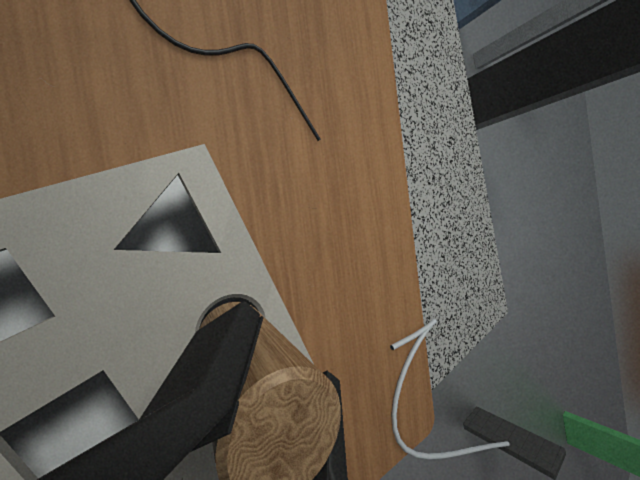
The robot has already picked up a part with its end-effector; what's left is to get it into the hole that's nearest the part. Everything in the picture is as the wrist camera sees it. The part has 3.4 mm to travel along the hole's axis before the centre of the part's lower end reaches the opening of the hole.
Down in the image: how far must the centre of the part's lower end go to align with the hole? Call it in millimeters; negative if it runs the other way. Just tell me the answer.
-0.6

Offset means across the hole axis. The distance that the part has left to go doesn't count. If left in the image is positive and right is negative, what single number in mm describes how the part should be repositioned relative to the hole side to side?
-1.3 mm

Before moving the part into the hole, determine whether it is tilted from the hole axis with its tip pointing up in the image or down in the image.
up

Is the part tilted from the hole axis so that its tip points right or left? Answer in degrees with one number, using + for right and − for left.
+6
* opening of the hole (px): (233, 328)
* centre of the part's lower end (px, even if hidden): (232, 332)
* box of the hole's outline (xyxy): [199, 297, 262, 361]
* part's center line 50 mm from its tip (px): (257, 381)
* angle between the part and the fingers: 40°
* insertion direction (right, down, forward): [-0.56, 0.04, 0.82]
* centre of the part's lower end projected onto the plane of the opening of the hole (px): (230, 330)
